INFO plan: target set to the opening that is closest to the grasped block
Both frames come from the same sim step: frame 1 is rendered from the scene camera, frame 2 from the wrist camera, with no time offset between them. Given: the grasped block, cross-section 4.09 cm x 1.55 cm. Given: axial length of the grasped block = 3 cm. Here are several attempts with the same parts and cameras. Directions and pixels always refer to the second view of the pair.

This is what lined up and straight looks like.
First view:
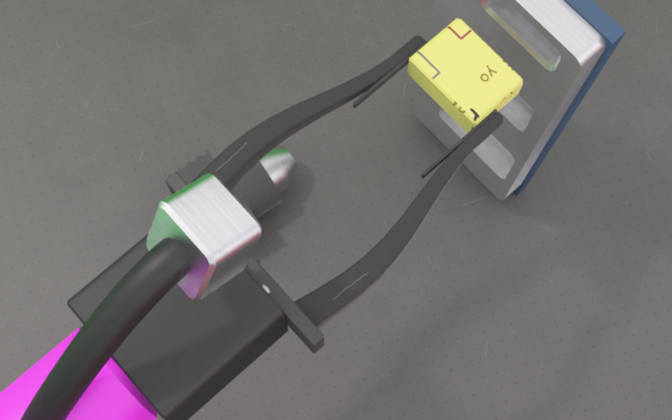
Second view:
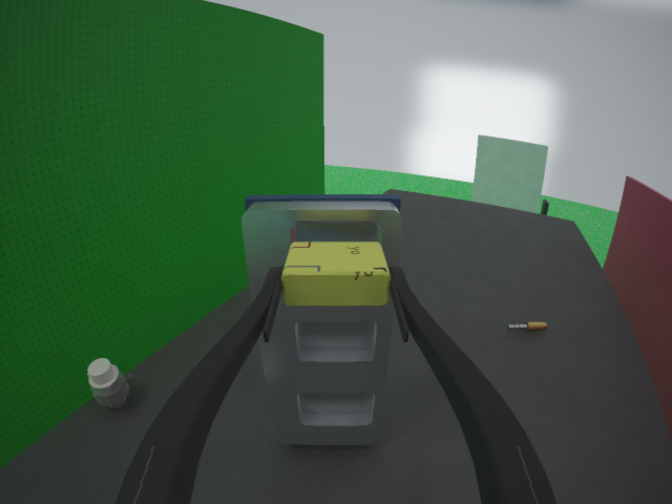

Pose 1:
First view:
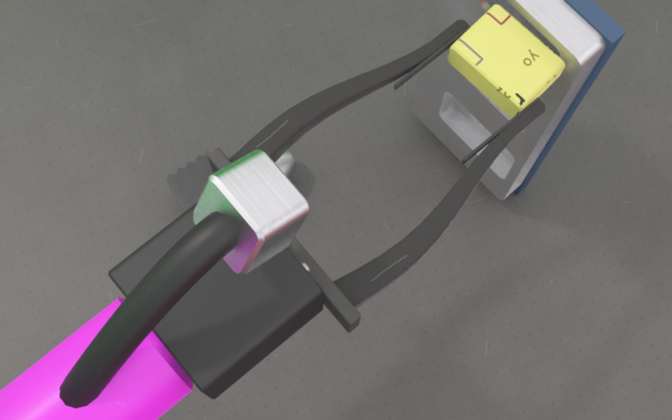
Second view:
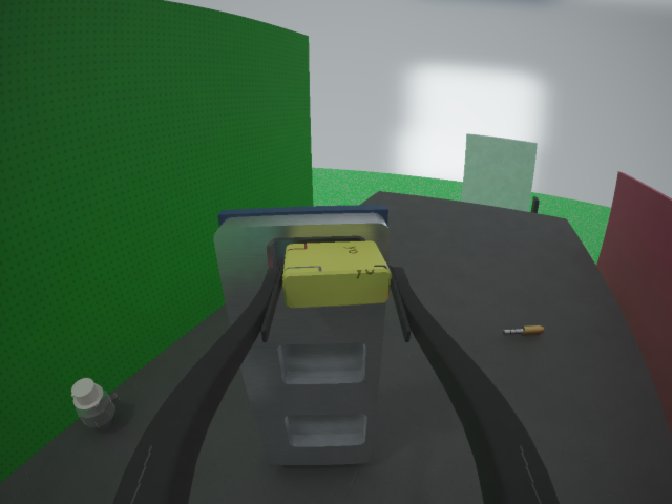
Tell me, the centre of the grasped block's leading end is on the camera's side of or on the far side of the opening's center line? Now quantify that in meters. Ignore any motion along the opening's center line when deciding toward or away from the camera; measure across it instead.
Camera's side, 0.0010 m
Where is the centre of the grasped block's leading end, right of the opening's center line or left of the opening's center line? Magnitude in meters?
Right, 0.0064 m
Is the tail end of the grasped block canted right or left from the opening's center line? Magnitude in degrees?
Right, 3°
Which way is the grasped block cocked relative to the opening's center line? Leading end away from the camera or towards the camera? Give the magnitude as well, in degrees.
Away, 1°

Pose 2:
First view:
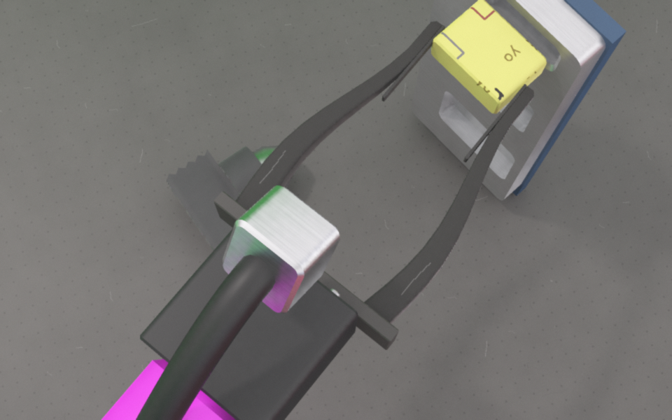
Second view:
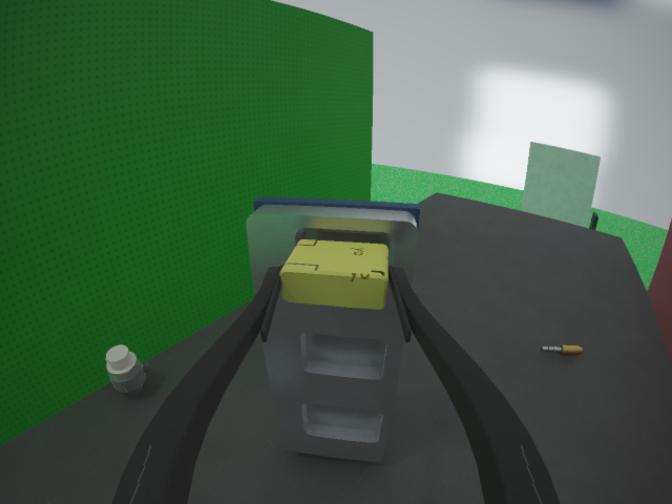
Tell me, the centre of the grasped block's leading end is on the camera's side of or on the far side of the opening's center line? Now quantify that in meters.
Far side, 0.0006 m
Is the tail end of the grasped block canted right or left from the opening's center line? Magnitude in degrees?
Right, 1°
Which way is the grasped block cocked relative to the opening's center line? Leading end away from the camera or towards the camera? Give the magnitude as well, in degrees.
0°

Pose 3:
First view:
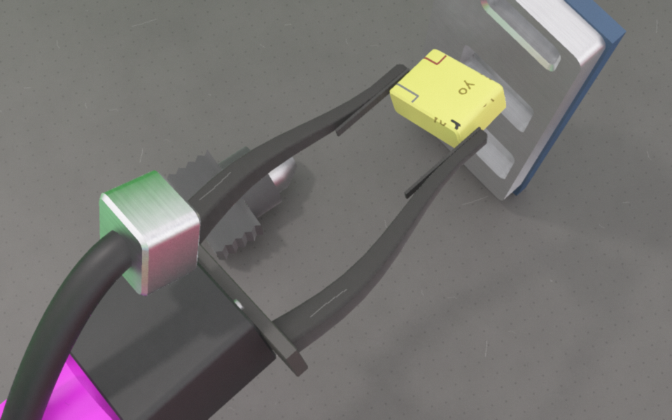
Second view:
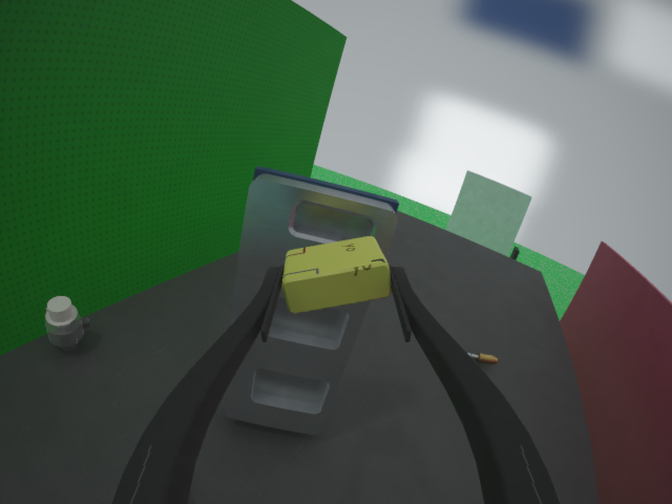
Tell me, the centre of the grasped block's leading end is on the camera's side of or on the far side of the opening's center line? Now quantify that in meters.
Far side, 0.0040 m
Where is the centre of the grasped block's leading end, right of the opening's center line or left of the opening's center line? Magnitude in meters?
Right, 0.0002 m
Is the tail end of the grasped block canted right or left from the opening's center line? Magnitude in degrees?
Right, 4°
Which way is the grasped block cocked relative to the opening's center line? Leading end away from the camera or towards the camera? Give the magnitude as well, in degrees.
Away, 1°

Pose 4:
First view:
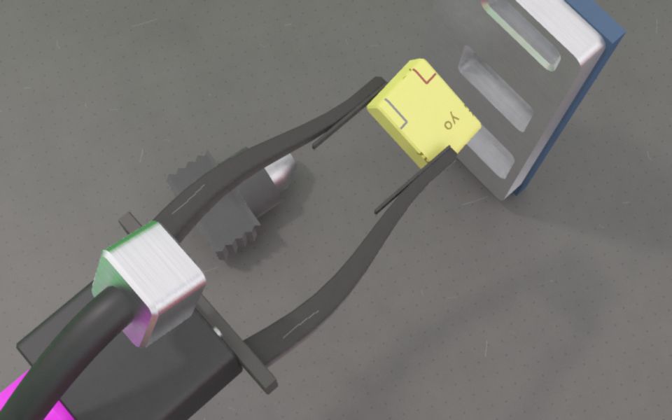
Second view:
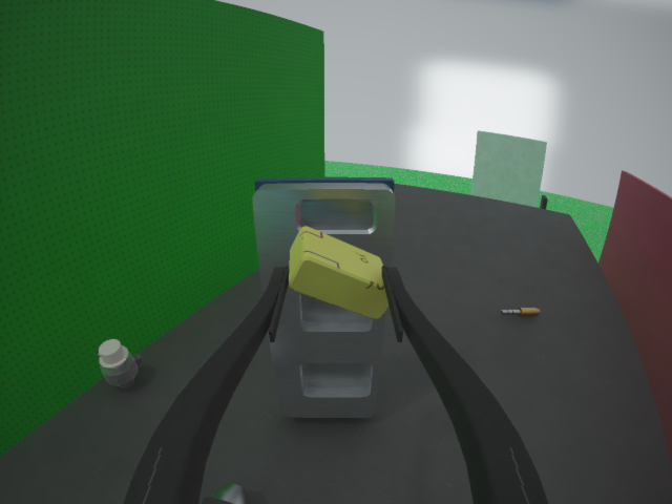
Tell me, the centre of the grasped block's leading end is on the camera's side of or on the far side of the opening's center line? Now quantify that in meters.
Far side, 0.0030 m
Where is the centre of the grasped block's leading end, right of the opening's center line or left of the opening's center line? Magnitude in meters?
Left, 0.0002 m
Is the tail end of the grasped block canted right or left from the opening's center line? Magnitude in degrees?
Right, 6°
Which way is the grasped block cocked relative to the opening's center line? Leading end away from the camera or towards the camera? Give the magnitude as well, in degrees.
Towards, 2°

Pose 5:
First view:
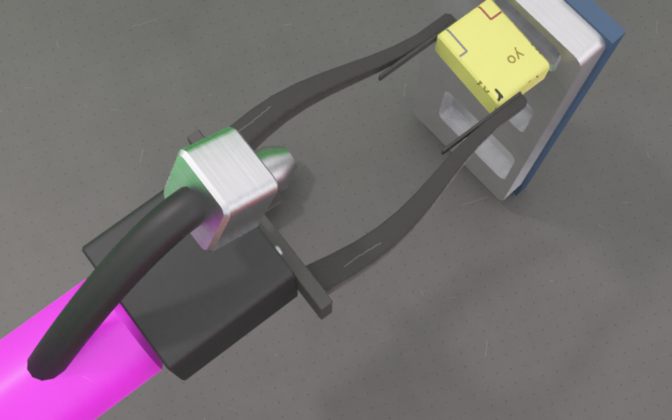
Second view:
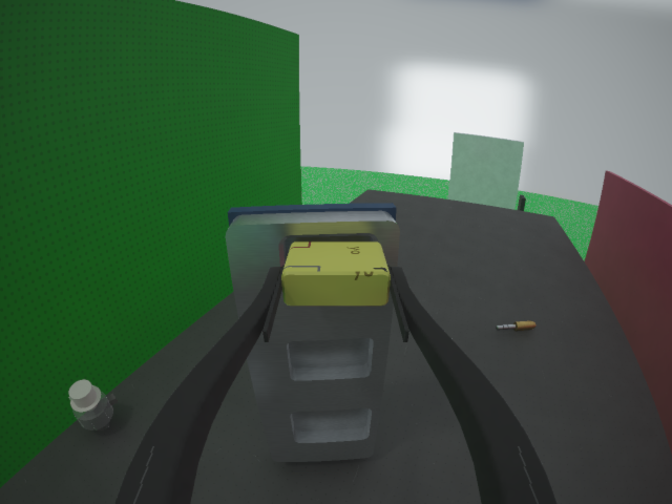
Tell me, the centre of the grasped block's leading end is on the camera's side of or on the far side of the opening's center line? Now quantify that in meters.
Camera's side, 0.0009 m
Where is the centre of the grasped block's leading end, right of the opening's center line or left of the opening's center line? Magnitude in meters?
Right, 0.0030 m
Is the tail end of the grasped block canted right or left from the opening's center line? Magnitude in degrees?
Left, 4°
